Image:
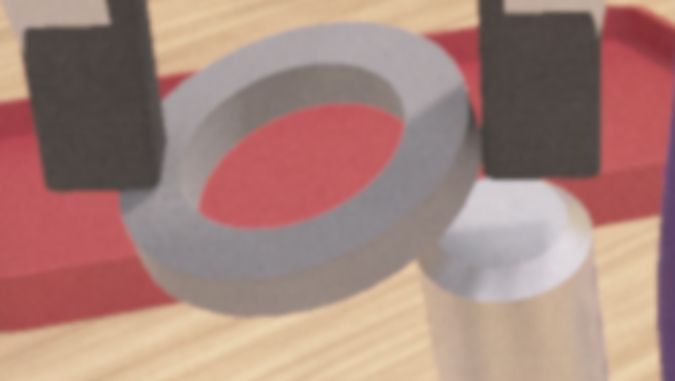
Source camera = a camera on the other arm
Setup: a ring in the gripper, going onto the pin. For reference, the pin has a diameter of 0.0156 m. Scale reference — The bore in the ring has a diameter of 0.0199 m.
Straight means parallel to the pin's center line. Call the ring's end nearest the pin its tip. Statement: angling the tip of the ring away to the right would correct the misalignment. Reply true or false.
false

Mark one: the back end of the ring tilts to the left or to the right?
left

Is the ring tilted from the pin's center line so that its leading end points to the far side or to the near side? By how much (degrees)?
0°

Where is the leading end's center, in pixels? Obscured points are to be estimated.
(308, 183)

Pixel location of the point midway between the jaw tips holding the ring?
(322, 160)

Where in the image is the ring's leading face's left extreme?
(138, 235)

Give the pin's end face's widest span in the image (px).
133 px

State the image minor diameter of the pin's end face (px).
90 px

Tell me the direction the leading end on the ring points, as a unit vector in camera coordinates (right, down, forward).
[0.29, 0.77, 0.58]

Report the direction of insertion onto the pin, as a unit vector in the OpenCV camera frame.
[0.14, 0.80, 0.58]

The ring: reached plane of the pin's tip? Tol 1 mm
no

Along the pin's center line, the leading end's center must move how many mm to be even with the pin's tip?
7.6 mm

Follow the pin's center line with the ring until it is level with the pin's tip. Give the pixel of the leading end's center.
(322, 249)

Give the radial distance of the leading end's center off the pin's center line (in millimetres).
15.7 mm
